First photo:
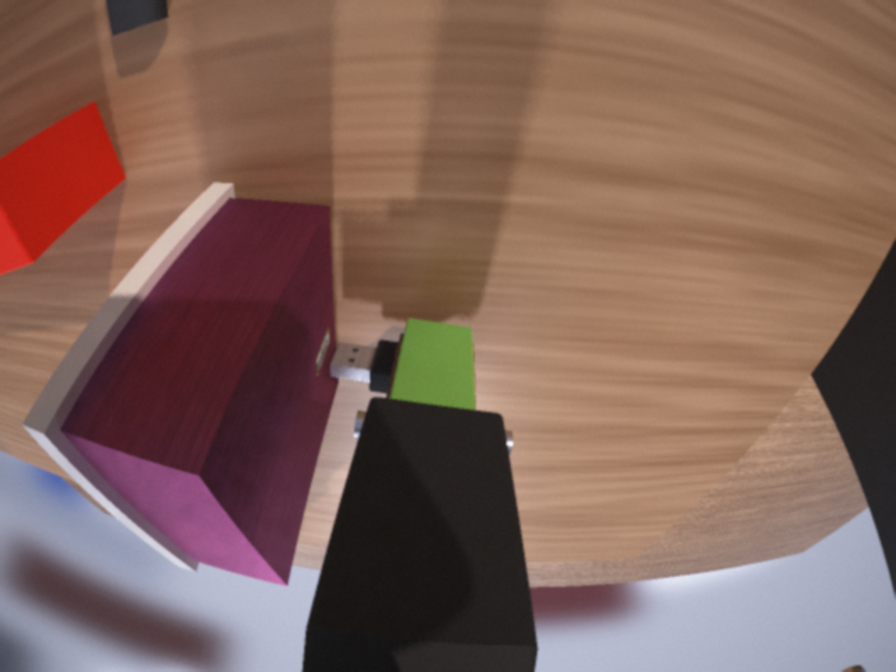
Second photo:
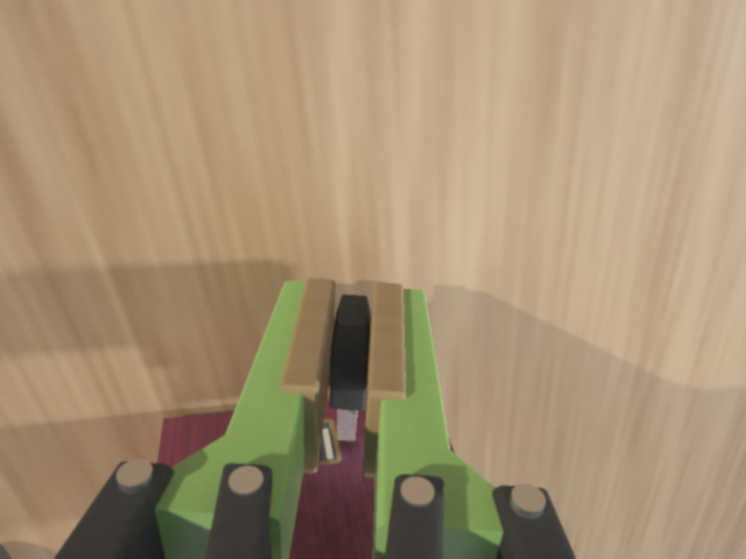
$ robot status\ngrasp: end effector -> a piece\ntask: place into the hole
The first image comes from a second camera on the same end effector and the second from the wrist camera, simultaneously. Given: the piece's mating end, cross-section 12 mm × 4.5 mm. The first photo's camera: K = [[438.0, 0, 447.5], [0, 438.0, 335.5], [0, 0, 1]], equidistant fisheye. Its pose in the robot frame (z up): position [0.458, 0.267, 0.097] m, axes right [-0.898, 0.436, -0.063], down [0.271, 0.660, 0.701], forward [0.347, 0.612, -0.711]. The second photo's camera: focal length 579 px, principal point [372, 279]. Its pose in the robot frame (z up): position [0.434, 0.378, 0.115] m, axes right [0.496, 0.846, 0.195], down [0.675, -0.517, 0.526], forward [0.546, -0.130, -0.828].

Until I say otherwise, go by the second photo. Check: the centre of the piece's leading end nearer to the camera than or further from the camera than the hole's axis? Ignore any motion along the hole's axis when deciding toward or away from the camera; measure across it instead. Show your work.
The second photo: tip at [347, 422], hole at [324, 441]
The first photo: tip at [334, 358], hole at [323, 350]
Let g be the gap along the axis, d the offset away from the second photo's camera, and s the offset to the right in the second photo
s ≈ 5.6 mm
In the second photo it looks 4.4 mm out along the axis: 0.68 g + 0.74 d - 0.02 s = 4.4
In the first photo it looks 3.8 mm out along the axis: 0.97 g + 0.17 d + 0.14 s = 3.8
Solving: g = 2.4 mm, d = 3.9 mm
Answer: further
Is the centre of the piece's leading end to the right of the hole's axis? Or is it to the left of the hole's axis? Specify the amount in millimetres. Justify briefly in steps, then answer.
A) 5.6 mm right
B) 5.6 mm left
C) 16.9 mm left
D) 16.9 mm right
Tip at [347, 422], hole at [324, 441]
Gap along the axis ≈ 2.4 mm
Pushed straight in, it lands at [347, 429]
Its miss has a component of 22.5 px to the right
Scale that way ≈ 4.02 px/mm
Offset = 22.5 / 4.02 = 5.6 mm
Answer: A
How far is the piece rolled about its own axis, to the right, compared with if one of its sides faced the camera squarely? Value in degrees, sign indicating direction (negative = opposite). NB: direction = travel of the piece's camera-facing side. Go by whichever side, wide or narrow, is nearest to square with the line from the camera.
-2
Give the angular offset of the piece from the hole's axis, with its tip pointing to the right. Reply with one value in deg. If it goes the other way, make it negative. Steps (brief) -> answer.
Tip at [347, 422]
30 mm back along its center line: [352, 326]
If it were straight, that would be at [352, 326]
The difference has a component of 0.0 px to the left
At about 4.48 px/mm, that's 0.0 / 4.48 = 0.0 mm
Its back end leans asin(0.0 / 30) = 0° that way
Answer: 0
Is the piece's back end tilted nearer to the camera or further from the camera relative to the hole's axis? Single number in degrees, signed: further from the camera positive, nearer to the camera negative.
0
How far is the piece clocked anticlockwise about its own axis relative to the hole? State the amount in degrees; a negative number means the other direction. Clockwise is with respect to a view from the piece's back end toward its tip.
-13
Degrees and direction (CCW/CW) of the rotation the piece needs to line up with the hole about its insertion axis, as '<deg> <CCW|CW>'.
13 CCW
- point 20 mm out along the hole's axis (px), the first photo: [391, 360]
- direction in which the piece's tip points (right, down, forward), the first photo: [-0.99, -0.14, -0.05]
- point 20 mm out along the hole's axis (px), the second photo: [325, 379]
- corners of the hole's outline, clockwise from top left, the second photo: [311, 423], [330, 421], [337, 459], [317, 461]
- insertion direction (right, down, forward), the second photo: [-0.06, 0.85, 0.53]
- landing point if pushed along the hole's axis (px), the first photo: [327, 357]
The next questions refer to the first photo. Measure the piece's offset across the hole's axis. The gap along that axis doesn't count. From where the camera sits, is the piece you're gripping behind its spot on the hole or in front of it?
Behind
